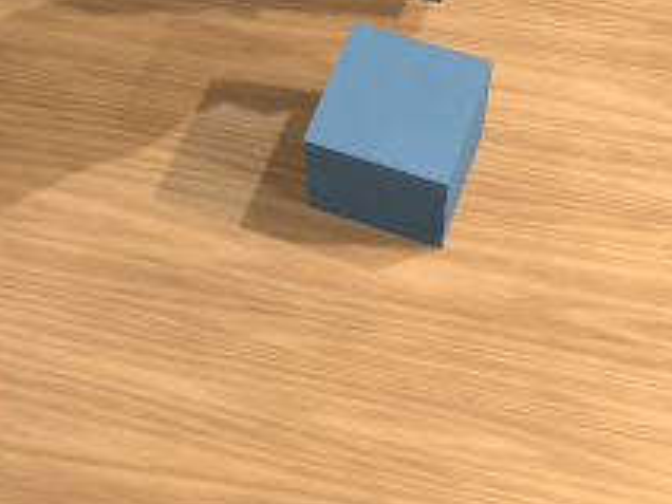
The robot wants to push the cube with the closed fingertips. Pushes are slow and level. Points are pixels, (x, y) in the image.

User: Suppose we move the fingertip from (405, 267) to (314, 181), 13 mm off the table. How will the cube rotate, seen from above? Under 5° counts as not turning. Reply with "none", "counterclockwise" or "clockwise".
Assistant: clockwise
